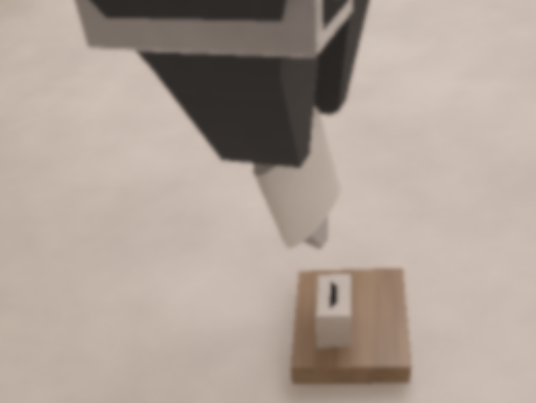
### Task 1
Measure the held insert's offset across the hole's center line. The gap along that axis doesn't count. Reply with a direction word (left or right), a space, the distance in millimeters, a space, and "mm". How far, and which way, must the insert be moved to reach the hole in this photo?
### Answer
right 2 mm
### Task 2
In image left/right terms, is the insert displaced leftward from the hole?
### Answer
Yes
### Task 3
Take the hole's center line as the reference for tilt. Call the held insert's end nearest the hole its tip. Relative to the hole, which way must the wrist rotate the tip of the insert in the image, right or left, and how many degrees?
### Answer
Left, 14.7 degrees
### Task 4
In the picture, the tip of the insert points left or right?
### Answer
right
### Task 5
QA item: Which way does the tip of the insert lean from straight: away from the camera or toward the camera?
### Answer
The tip leans 7.9° away from the camera.
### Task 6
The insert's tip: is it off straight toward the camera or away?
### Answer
Away, by 7.9°.
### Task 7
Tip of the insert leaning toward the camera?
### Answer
No
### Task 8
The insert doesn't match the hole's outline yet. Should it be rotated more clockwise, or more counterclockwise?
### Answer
It should be rotated more counterclockwise.
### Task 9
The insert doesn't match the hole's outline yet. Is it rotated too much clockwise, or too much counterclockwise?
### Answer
It's rotated too much clockwise.
